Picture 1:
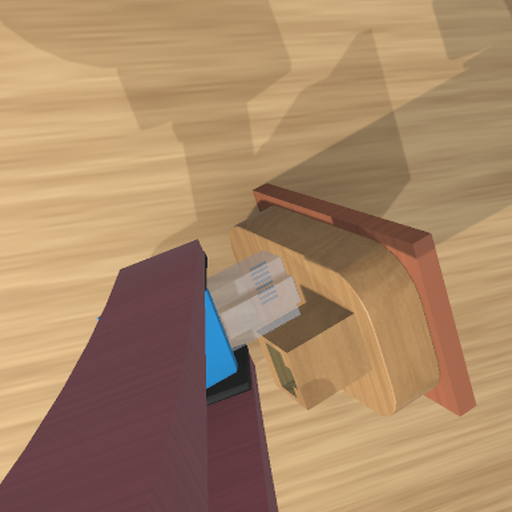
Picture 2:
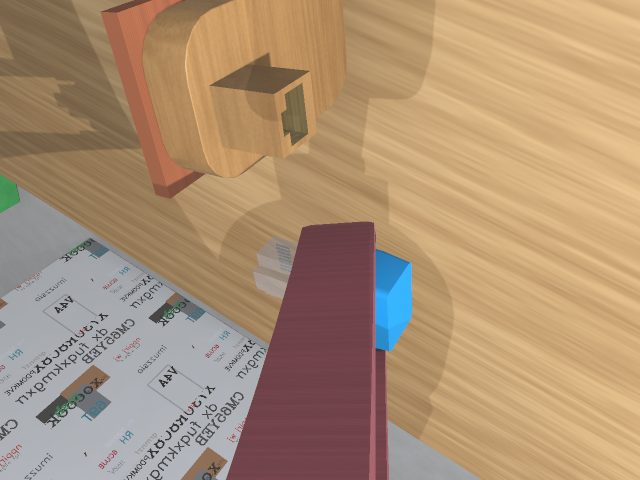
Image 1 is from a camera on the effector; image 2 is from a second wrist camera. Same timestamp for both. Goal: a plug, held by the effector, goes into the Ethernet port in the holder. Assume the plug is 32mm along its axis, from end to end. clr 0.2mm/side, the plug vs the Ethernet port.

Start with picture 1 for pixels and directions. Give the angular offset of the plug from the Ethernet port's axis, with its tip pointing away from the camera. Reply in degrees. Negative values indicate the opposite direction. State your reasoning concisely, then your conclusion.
If it were straight, the plug would be seen about 70° from end-on
It's seen about 70° from end-on
Its rear end leans 70 - 70 = 0°
Answer: 0
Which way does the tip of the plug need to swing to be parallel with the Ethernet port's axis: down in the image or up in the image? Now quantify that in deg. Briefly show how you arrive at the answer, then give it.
Tip at (282, 281)
10 mm back along its center line: (235, 306)
If it were straight, that would be at (235, 307)
The difference has a component of 1.1 px up in the image
At about 5.73 px/mm, that's 1.1 / 5.73 = 0.2 mm
Its rear end leans asin(0.2 / 10) = 1° that way, so its tip points down in the image
Answer: Up, 1°
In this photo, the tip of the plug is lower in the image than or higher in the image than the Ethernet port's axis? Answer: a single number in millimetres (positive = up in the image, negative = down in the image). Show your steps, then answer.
Tip at (282, 281), Ethernet port at (281, 370)
Gap along the axis ≈ 0.3 mm
Pushed straight in, it lands at (284, 280)
Its miss has a component of 75.4 px up in the image
Scale that way ≈ 5.14 px/mm
Offset = 75.4 / 5.14 = 14.7 mm
Answer: +14.7
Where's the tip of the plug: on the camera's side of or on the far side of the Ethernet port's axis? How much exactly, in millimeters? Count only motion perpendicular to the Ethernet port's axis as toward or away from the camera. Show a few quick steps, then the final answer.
Picture 1: tip at (282, 281), Ethernet port at (281, 370)
Picture 2: tip at (268, 264), Ethernet port at (297, 114)
Let g be the gap along the axis, d the offset away from picture 1's camera, and s the offset downward in picture 1
s ≈ -14.7 mm
In picture 1 it looks -8.3 mm out along the axis: 0.96 g + 0.28 d + 0.01 s = -8.3
In picture 2 it looks 33.3 mm across the axis (down is positive): -0.84 d - 0.54 s = 33.3
Solving: g = 0.3 mm, d = -30.2 mm
Answer: Camera's side, 30.2 mm
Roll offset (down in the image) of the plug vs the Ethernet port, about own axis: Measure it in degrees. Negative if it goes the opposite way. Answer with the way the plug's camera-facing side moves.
-3
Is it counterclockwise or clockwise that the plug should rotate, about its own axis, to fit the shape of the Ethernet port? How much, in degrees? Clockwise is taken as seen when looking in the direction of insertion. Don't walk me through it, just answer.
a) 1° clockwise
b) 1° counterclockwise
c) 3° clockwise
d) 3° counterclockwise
c
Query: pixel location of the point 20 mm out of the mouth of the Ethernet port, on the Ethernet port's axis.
(201, 418)
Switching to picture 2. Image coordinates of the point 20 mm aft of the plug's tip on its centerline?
(346, 290)
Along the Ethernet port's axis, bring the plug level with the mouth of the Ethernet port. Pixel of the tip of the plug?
(267, 264)
